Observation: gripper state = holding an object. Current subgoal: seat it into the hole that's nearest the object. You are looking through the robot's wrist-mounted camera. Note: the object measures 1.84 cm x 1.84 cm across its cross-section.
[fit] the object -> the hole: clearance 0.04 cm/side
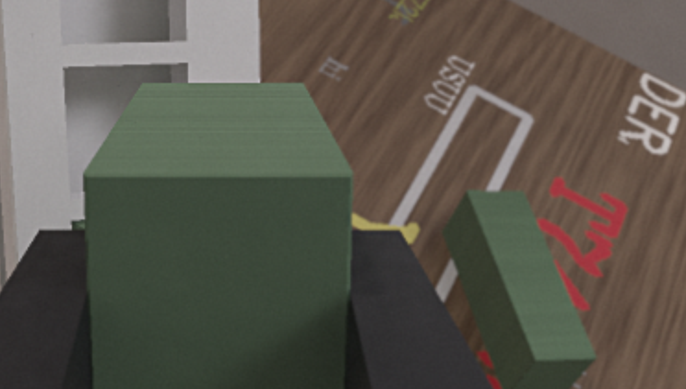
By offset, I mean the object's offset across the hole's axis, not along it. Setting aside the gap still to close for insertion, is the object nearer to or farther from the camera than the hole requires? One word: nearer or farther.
nearer
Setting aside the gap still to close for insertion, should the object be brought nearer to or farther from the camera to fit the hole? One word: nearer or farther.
farther
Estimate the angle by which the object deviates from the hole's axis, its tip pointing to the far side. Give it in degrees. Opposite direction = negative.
22
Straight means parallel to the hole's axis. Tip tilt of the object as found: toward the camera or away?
As found, the tip is tilted 22° away from the camera.
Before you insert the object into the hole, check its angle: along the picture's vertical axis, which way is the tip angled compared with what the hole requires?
Up
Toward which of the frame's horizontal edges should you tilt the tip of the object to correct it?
Toward the bottom edge
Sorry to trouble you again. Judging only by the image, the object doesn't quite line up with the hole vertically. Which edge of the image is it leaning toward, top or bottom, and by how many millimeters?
Bottom, 1.3 mm
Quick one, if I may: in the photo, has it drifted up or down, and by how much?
Down, 1.3 mm
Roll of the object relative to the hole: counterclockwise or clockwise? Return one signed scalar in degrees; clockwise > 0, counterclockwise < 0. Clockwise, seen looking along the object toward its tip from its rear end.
1
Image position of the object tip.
(222, 162)
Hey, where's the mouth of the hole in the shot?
(129, 130)
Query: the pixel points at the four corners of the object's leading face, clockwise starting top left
(142, 82), (303, 82), (300, 239), (146, 239)
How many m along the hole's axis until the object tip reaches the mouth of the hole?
0.0406 m
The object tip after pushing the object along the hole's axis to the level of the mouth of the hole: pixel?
(117, 136)
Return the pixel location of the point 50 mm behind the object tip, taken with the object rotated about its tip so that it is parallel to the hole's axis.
(466, 221)
